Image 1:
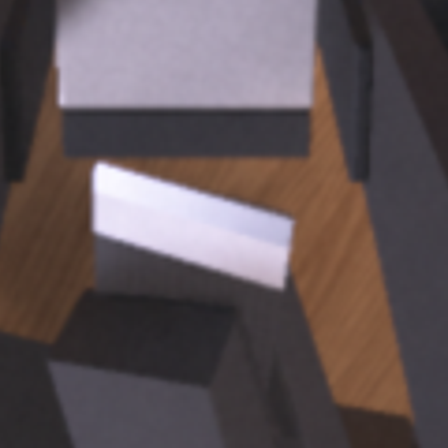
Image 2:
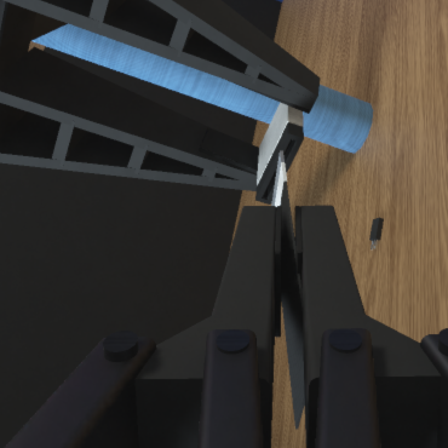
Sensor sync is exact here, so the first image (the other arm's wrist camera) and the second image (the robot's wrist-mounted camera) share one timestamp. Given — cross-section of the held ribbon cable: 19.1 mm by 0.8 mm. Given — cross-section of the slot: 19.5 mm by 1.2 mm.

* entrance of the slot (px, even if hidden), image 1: (186,139)
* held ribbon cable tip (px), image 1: (193,187)
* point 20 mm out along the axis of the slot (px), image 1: (186,301)
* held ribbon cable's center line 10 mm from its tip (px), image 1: (187,255)
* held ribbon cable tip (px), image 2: (276,180)
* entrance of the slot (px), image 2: (278,170)
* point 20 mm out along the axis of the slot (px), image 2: (277,226)
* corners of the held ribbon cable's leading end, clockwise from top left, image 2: (279,150), (282,150), (274,207), (271,207)
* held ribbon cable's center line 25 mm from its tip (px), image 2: (287,264)
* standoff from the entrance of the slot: 4.9 mm
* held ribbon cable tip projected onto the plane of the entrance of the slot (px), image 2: (277,167)
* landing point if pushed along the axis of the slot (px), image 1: (193,145)
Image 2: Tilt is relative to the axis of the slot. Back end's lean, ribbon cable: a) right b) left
a
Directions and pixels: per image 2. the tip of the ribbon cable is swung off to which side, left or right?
left
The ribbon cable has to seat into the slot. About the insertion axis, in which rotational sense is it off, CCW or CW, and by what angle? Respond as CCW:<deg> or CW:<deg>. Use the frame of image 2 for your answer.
CCW:15
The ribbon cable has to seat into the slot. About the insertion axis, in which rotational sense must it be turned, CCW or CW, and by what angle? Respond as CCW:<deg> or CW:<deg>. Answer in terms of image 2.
CW:15
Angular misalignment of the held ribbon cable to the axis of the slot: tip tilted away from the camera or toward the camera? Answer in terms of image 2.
toward
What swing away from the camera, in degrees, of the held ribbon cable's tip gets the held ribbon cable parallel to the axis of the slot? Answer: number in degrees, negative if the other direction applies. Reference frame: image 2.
5
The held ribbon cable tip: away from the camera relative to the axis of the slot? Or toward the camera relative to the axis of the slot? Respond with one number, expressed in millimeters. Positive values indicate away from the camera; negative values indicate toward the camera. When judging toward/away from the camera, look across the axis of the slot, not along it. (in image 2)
-0.8
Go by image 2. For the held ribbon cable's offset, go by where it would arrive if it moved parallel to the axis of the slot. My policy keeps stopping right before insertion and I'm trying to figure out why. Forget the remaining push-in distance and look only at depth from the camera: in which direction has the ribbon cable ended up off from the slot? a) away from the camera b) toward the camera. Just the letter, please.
b
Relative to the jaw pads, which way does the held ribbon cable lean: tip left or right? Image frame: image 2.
left
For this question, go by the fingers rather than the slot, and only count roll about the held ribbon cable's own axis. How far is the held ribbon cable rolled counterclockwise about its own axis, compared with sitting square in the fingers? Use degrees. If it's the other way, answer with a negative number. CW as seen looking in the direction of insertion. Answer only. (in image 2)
-7
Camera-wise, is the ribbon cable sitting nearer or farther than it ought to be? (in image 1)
nearer
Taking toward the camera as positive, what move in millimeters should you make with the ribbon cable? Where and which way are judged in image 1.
-0.7 mm
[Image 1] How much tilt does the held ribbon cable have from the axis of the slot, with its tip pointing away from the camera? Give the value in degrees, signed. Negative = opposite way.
-8
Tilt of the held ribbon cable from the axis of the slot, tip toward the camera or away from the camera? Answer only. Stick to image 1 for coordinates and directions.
toward
